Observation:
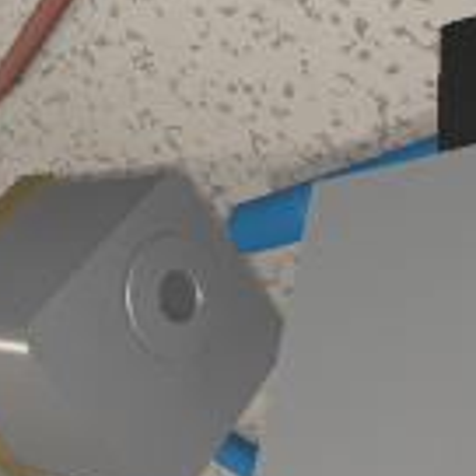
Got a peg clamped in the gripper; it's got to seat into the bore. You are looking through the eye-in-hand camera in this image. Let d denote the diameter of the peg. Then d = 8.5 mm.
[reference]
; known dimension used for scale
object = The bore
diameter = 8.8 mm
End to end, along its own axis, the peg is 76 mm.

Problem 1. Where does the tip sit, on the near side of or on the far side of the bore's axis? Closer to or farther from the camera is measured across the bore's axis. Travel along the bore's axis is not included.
far side
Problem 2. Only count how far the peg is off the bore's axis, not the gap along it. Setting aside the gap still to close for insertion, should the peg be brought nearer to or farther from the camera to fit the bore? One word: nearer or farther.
nearer
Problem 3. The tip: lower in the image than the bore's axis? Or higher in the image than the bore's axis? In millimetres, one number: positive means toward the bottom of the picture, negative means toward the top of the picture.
-11.2
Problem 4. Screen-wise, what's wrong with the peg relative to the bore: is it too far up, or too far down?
It's too far up on the screen.
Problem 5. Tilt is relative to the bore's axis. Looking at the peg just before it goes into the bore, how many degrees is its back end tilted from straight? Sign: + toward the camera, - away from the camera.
+11°
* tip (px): (249, 227)
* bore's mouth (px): (180, 297)
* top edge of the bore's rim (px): (178, 271)
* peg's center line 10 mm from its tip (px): (286, 216)
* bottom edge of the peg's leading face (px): (252, 253)
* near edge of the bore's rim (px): (160, 298)
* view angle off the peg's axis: 36°
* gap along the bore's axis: 16.0 mm
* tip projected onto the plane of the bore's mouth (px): (182, 232)
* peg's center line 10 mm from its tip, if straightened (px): (296, 223)
